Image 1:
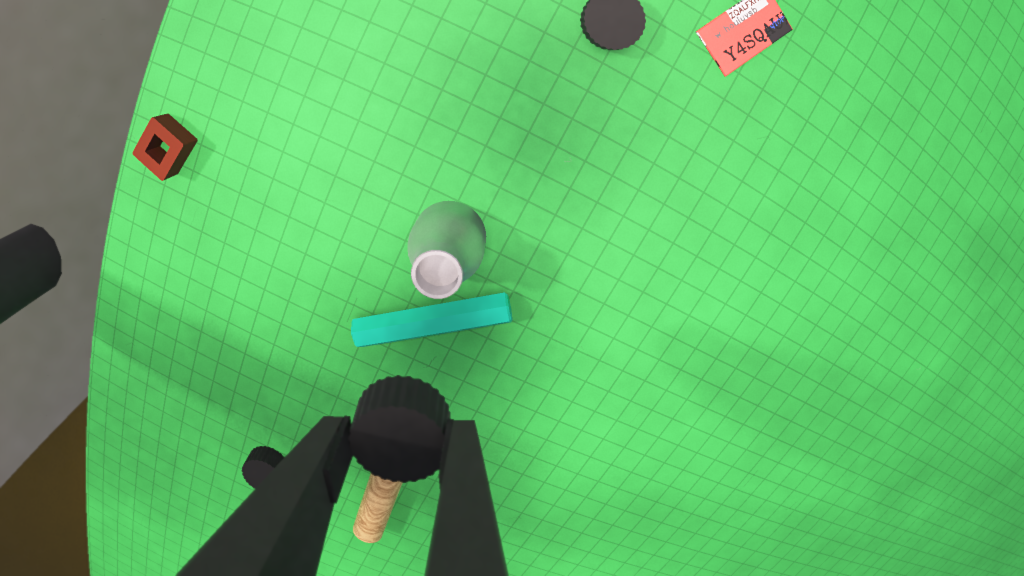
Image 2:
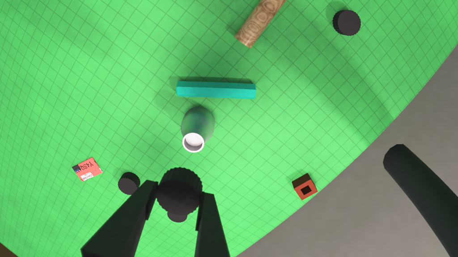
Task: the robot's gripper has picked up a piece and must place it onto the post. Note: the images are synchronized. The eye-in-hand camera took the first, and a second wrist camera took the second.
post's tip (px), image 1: (436, 275)
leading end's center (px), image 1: (403, 414)
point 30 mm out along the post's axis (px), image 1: (427, 302)
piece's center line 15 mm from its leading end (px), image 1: (398, 444)
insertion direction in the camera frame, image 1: [0.00, -0.38, 0.92]
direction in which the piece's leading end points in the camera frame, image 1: [-0.05, -0.42, 0.91]
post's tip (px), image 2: (193, 142)
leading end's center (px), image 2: (181, 185)
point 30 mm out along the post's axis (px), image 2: (189, 157)
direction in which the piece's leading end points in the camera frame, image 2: [0.04, -0.36, 0.93]
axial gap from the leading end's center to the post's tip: 89 mm
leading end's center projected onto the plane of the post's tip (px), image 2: (196, 132)
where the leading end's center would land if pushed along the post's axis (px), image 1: (436, 300)
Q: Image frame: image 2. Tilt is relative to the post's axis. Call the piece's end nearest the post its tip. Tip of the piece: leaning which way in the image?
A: Right
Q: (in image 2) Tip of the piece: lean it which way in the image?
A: Left
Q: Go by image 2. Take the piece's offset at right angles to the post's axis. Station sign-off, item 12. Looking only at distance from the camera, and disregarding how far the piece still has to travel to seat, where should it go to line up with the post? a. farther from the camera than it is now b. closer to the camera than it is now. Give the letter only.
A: a
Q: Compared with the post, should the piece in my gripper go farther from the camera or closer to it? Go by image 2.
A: It should go farther from the camera.
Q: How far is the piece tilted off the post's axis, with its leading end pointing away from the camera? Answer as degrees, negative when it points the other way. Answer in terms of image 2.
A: 2.0
